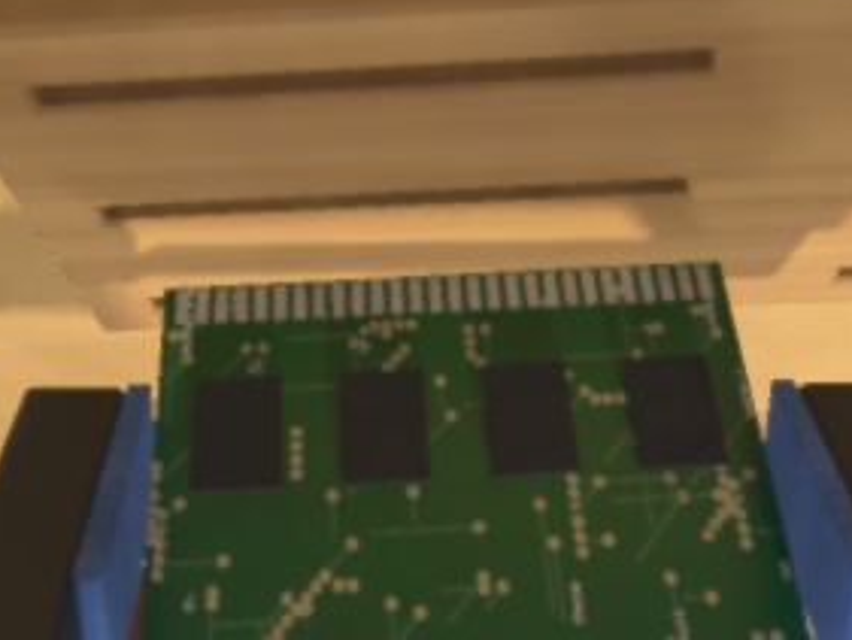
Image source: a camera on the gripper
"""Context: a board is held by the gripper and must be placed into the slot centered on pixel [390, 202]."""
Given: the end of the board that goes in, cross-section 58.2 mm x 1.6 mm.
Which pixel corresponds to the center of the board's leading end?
[443, 276]
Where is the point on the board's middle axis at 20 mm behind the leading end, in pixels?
[461, 479]
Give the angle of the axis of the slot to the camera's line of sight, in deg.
62.6
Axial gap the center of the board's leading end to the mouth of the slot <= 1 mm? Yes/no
No
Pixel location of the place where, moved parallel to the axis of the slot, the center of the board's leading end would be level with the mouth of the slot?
[442, 242]
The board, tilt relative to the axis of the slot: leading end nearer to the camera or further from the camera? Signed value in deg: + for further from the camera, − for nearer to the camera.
-0.7
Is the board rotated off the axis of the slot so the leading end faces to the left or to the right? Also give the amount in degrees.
2.5° left
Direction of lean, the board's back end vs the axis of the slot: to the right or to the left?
Right
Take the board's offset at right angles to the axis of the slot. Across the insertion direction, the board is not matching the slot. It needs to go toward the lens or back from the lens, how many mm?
Toward the lens, 9.1 mm.
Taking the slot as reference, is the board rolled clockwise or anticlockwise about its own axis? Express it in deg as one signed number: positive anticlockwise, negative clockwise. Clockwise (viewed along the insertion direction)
-5.0
